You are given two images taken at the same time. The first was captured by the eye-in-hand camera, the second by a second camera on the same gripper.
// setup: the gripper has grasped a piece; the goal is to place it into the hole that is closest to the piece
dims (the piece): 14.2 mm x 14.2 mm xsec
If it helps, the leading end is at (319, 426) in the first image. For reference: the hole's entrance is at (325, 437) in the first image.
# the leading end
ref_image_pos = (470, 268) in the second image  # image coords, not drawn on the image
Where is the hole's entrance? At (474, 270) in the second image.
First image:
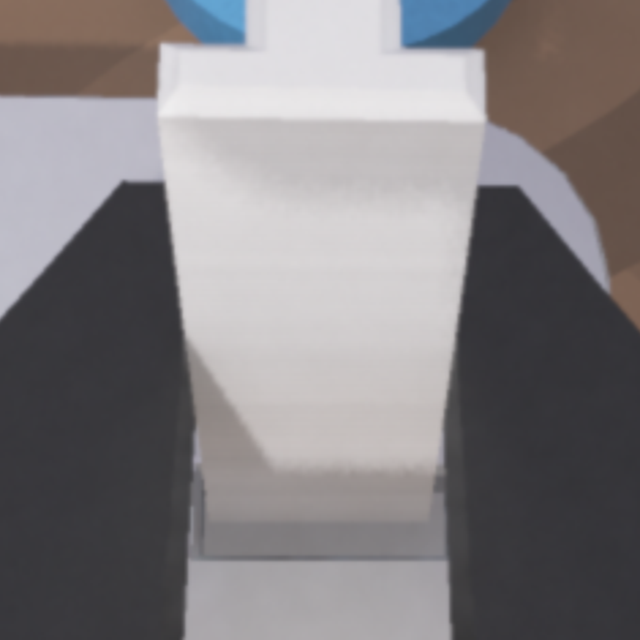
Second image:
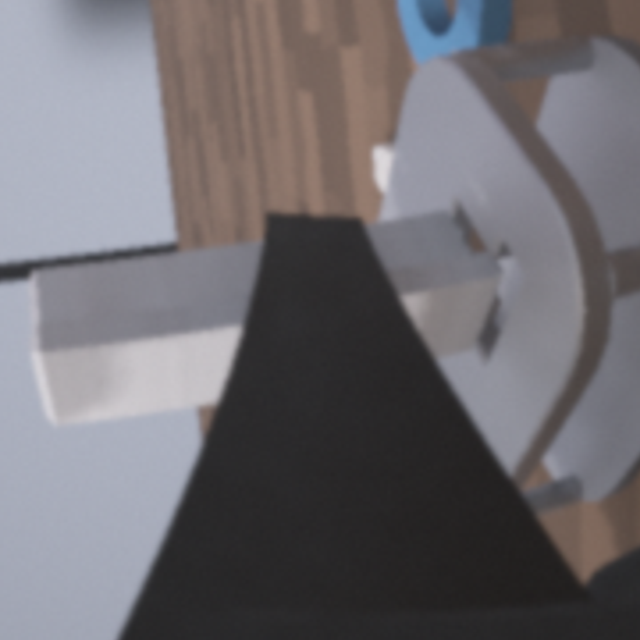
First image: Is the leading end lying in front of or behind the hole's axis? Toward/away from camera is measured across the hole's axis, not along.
Behind
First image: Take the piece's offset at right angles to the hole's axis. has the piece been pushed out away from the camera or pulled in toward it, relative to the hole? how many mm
pushed out away from the camera, 0.7 mm
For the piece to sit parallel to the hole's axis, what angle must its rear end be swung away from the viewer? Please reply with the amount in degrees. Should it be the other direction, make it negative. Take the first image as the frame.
0
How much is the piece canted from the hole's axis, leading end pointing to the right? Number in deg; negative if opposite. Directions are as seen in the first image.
0
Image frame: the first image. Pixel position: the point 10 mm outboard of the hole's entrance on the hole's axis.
(326, 376)
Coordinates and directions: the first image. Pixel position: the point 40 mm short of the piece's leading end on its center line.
(322, 110)
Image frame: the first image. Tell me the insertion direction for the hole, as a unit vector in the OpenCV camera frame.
[-0.08, 0.44, 0.90]
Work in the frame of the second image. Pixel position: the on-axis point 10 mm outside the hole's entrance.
(398, 286)
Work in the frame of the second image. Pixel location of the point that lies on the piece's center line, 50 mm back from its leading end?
(50, 337)
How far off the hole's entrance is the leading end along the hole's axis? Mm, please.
0.2 mm
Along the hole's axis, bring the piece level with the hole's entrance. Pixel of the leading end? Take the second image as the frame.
(471, 268)
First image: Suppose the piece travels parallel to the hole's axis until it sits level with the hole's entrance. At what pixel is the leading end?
(319, 427)
